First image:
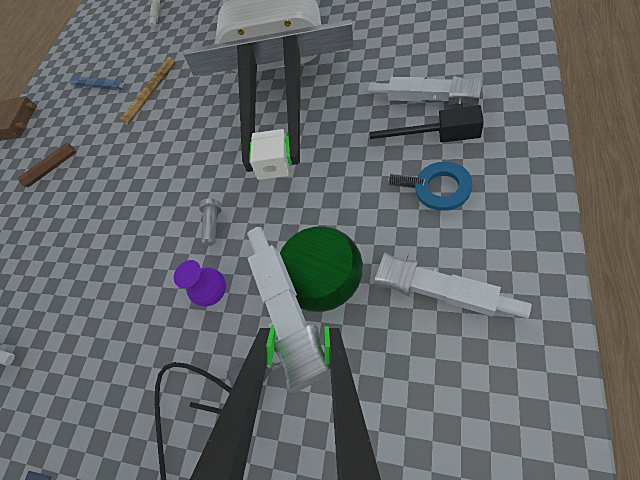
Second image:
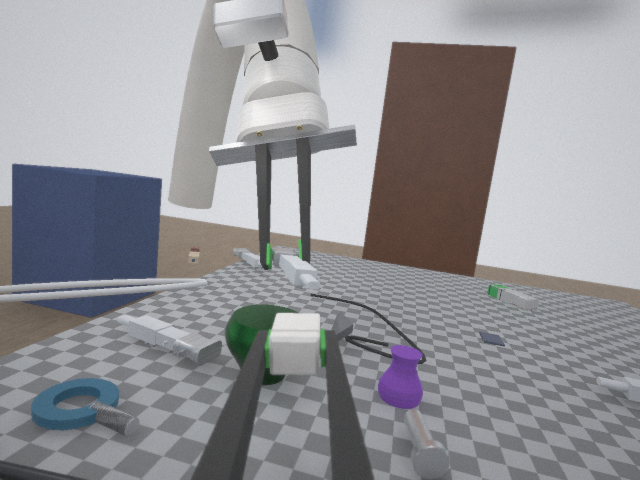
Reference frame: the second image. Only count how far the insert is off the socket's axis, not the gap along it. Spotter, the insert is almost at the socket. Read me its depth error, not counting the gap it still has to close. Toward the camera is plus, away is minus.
+5.5 mm

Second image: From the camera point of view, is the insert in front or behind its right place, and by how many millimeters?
In front, 5.5 mm

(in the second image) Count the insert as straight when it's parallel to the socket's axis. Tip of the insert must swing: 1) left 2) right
1

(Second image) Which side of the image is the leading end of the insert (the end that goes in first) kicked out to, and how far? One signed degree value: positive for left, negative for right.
-19°

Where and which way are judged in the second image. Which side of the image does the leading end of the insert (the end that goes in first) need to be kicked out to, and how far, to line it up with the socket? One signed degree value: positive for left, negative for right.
19°

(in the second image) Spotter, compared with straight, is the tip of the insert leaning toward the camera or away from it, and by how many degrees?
Toward the camera, 4°

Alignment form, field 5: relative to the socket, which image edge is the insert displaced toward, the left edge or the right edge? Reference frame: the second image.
Right edge

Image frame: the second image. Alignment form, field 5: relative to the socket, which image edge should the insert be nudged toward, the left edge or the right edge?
Left edge
